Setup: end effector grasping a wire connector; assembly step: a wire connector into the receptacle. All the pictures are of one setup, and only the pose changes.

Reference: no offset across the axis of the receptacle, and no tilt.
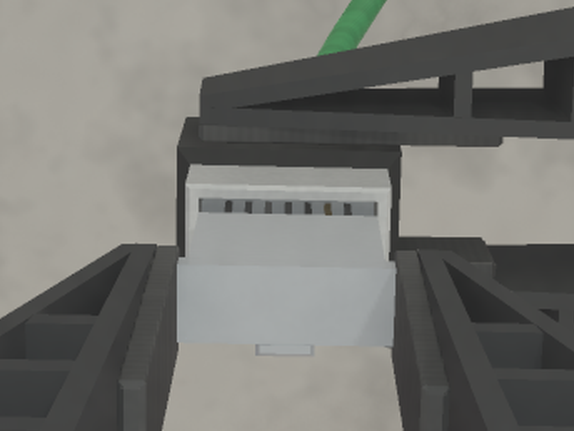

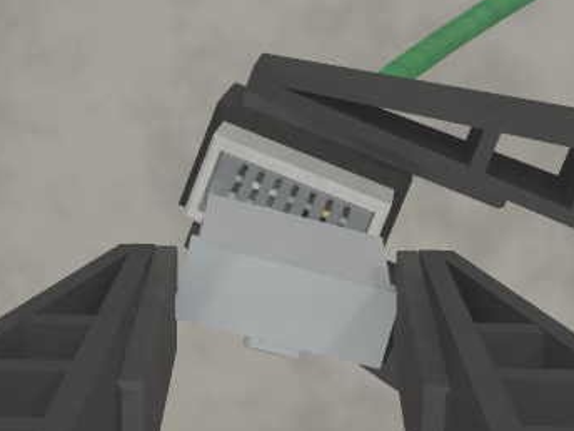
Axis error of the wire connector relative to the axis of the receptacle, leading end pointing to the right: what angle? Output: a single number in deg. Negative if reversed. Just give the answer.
-5
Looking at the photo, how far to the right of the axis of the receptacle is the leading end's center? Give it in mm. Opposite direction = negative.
1.8
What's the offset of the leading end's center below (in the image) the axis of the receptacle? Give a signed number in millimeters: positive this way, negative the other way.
-0.3
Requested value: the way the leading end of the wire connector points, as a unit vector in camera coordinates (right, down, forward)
[-0.02, -0.23, 0.97]

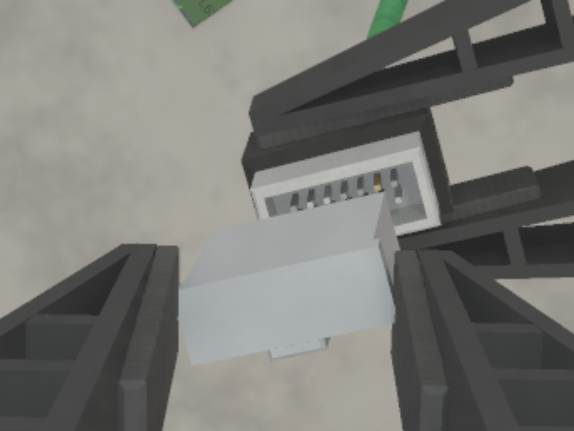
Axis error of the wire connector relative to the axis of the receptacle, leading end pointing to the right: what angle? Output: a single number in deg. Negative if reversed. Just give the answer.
4
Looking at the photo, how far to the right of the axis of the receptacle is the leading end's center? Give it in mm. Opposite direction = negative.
-3.6
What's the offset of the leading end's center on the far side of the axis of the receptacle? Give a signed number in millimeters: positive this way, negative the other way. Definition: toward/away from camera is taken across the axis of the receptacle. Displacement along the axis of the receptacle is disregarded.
-5.2
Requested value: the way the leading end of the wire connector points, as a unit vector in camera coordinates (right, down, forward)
[0.10, -0.26, 0.96]

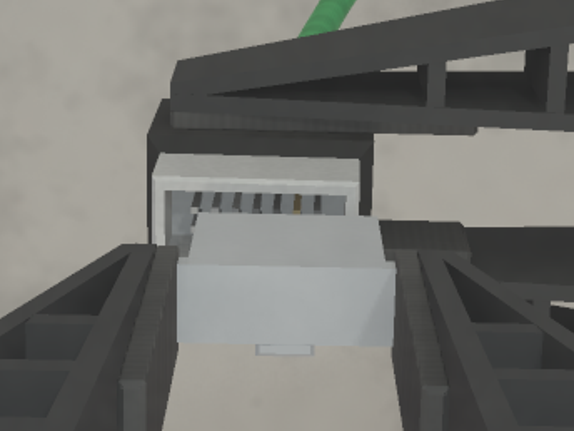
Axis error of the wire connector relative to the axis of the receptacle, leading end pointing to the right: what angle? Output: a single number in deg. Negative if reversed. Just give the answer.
-1
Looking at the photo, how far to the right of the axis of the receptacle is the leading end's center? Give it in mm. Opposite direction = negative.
3.3
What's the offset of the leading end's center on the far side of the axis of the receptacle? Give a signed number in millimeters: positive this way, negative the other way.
0.4
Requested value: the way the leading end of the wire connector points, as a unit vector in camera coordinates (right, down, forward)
[-0.02, -0.23, 0.97]

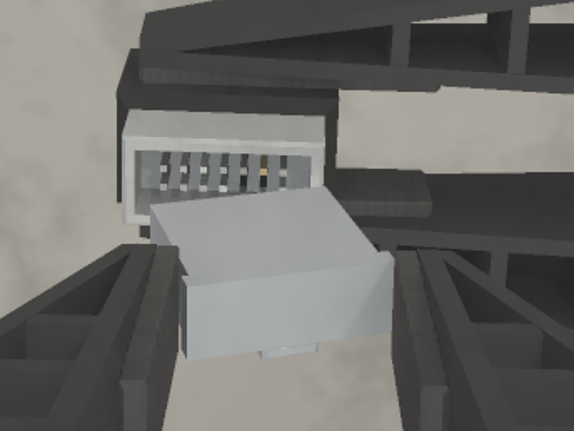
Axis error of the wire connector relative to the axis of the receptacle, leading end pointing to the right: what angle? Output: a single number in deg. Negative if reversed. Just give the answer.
-18
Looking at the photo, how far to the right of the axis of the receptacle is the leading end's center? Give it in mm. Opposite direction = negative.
1.9
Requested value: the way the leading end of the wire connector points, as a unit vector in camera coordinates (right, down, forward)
[-0.33, -0.37, 0.87]
